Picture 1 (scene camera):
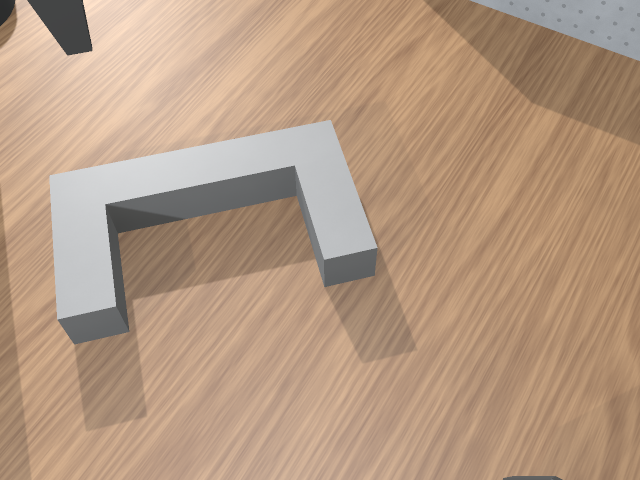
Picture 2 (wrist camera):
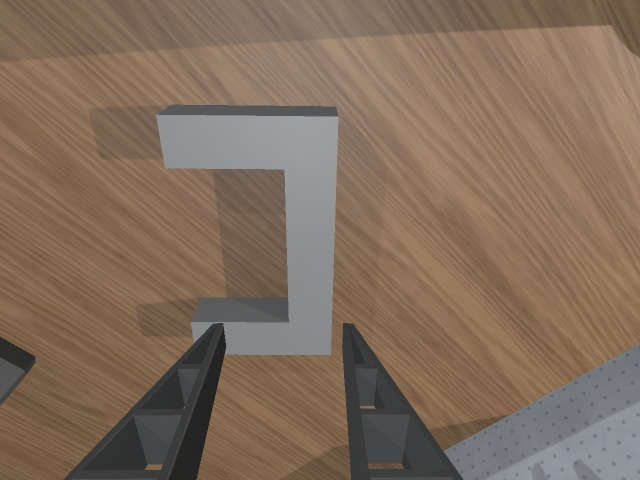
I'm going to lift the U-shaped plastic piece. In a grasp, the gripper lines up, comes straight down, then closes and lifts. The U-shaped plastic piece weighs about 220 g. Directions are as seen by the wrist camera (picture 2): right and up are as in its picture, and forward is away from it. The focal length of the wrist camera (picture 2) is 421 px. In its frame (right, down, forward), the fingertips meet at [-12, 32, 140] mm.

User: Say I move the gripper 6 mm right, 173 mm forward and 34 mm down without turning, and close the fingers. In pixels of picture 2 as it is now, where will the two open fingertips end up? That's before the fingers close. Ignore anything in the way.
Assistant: [286, 328] and [338, 328]

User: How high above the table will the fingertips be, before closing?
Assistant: 7 mm

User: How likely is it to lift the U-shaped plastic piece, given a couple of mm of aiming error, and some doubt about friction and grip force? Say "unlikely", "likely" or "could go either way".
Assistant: unlikely

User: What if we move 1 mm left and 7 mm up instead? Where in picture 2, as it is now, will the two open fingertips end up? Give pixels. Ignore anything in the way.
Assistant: [222, 313] and [340, 313]

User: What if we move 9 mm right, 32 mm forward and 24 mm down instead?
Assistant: [265, 375] and [361, 375]
